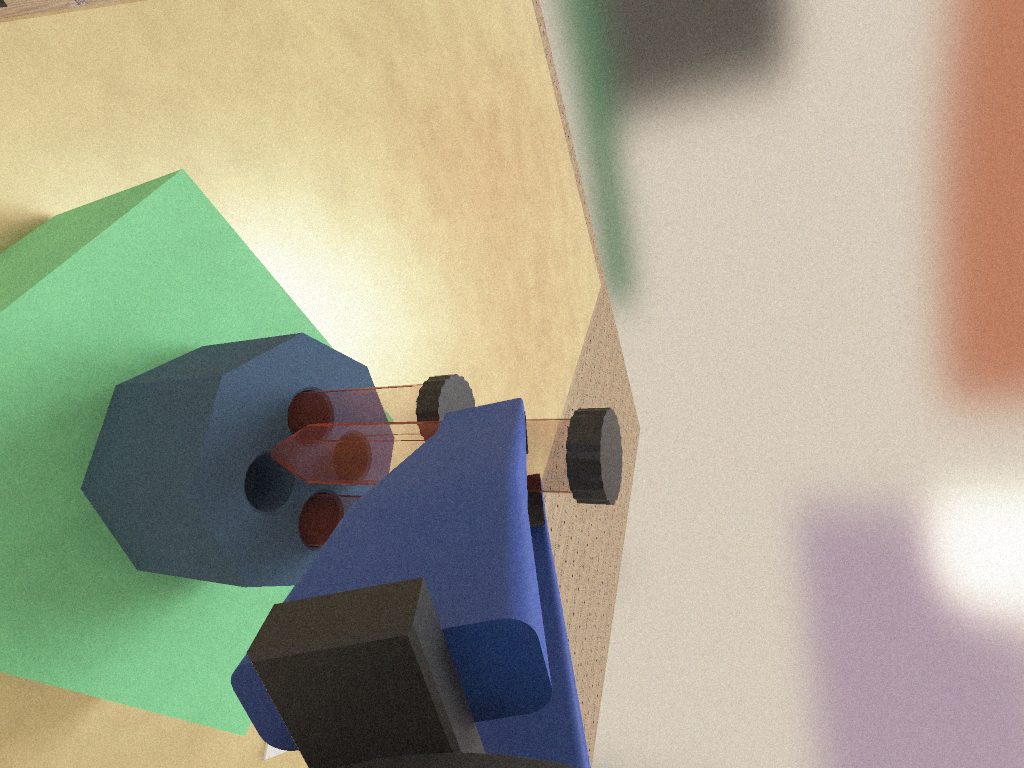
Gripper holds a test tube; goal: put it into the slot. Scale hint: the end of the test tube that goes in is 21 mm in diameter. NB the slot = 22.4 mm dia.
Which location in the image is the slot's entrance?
[273, 481]
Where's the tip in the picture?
[276, 452]
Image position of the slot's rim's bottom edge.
[270, 512]
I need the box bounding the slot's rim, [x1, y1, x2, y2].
[247, 451, 297, 511]
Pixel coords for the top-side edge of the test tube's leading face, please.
[277, 445]
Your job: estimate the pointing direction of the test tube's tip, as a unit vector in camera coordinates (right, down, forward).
[-0.91, 0.05, 0.41]
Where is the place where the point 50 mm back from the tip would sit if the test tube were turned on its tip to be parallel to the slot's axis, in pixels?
[383, 452]
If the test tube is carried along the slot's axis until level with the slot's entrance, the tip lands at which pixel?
[270, 452]
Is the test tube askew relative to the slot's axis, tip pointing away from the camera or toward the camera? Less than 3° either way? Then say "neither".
neither
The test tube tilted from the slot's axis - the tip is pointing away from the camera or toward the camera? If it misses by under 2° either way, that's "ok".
ok
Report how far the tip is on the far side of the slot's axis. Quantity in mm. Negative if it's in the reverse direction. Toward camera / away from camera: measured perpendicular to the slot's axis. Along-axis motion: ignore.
-2.5
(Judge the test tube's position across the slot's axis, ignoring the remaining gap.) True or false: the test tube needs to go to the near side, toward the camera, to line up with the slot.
False
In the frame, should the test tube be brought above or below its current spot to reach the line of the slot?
Below
